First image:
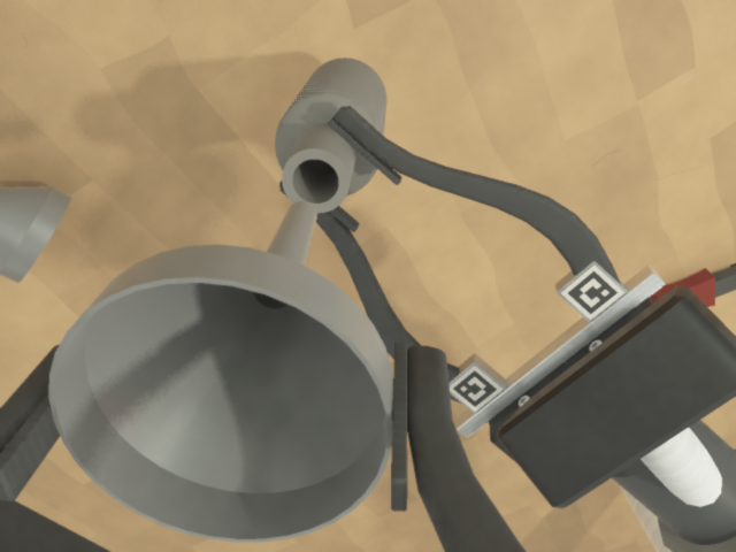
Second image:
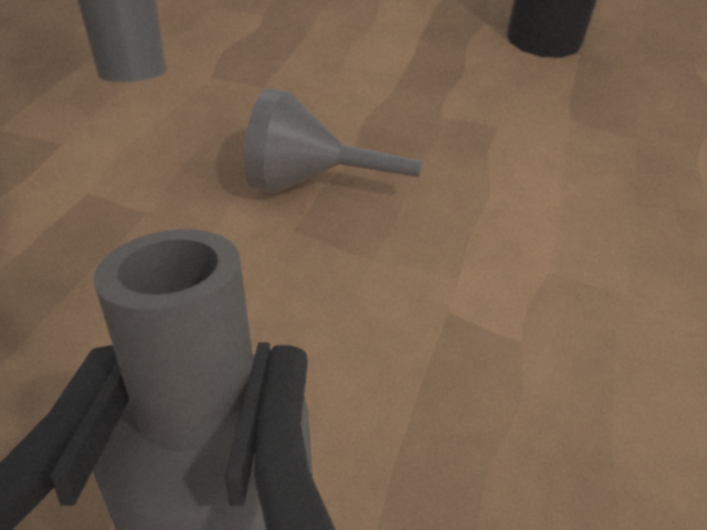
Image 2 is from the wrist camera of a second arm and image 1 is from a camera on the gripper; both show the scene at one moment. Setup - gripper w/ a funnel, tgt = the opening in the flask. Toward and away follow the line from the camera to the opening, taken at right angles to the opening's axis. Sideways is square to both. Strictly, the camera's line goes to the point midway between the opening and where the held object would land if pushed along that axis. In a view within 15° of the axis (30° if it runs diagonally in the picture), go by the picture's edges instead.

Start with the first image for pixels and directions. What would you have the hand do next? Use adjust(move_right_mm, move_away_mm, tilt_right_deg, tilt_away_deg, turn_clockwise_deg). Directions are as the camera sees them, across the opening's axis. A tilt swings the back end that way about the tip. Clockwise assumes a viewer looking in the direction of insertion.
adjust(0.3, 0.7, 0, 0, 0)
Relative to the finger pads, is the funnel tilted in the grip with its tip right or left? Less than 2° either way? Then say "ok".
ok
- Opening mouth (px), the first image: [315, 181]
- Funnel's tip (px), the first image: [302, 215]
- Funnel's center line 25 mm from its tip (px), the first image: [286, 256]
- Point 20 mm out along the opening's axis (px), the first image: [306, 205]
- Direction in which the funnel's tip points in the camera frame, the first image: [0.05, -0.48, 0.88]
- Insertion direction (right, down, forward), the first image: [0.05, -0.48, 0.88]
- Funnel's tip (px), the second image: [132, 72]
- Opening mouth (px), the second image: [168, 265]
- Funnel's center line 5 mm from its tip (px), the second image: [123, 29]
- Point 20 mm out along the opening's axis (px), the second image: [141, 139]
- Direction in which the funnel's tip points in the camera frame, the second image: [0.00, 0.83, 0.56]
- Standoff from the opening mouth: 29 mm
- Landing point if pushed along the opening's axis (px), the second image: [173, 263]
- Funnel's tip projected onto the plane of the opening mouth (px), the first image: [315, 179]
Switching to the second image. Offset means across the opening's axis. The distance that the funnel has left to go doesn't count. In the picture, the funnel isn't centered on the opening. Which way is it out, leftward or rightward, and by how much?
Rightward, 1 mm
